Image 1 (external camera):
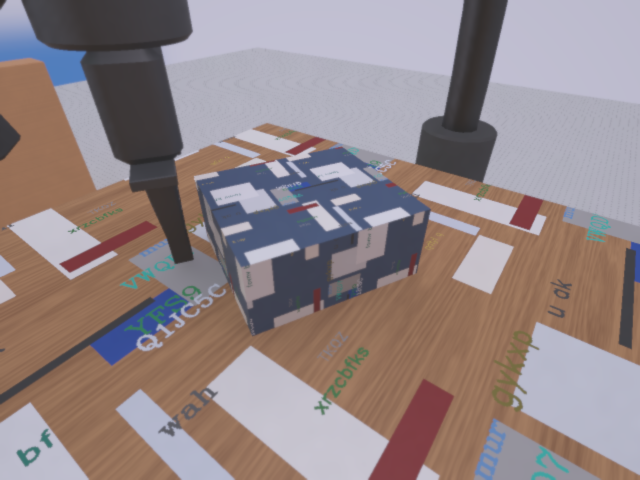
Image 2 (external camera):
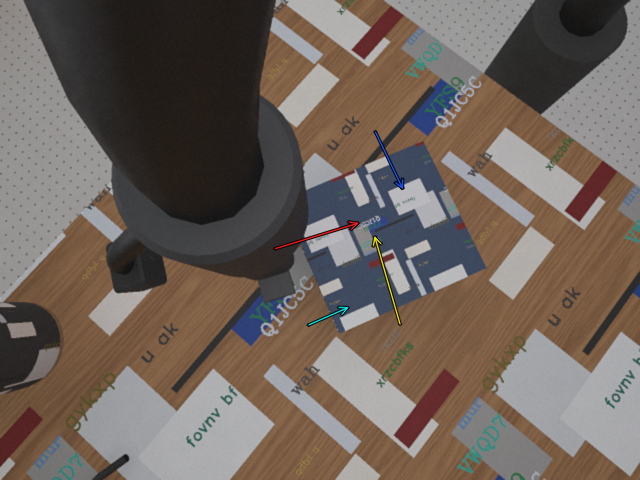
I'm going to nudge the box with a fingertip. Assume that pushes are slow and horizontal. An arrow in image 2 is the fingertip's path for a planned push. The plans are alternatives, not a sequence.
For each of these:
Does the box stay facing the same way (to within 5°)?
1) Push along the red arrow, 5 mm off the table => No
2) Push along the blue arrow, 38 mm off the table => No
